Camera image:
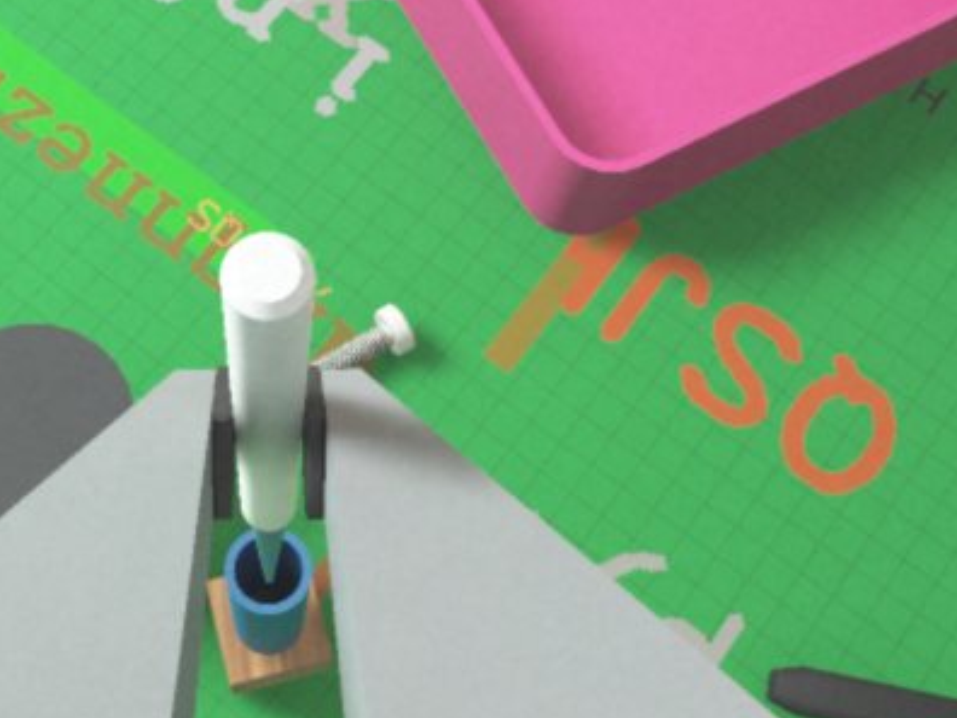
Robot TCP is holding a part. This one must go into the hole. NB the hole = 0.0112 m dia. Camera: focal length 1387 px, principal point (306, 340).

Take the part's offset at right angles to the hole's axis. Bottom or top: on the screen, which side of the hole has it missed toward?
bottom
